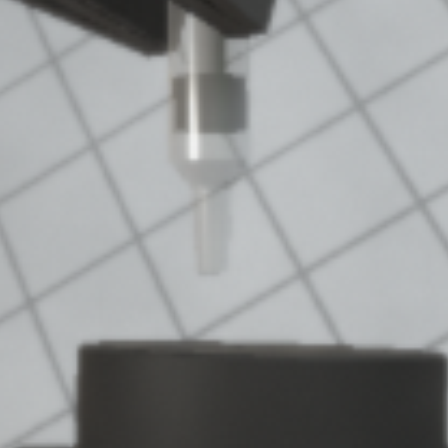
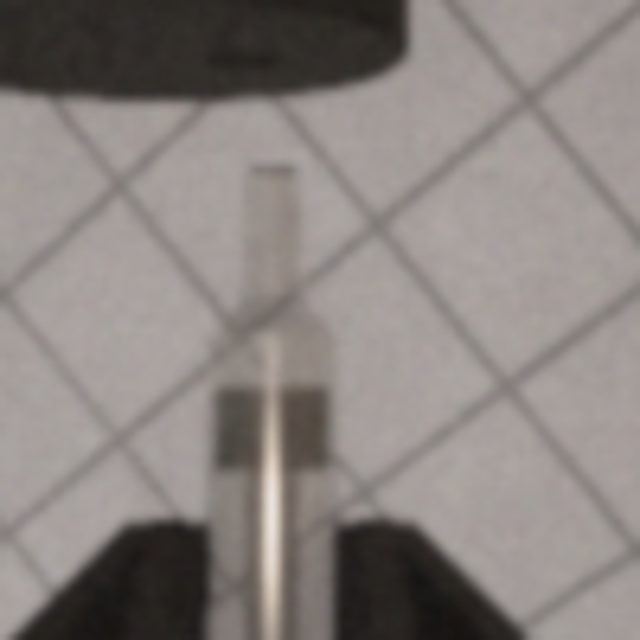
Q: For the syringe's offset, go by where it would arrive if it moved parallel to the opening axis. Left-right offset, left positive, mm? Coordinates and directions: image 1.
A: 1 mm

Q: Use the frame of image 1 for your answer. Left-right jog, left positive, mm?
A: -1 mm

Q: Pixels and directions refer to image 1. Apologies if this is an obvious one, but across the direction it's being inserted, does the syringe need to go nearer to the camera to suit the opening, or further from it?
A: nearer

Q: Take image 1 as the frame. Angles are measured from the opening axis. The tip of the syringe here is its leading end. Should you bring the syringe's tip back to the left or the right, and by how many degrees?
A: The left, 2°

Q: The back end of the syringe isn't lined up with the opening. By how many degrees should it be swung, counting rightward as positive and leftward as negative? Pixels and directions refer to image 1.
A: +2°
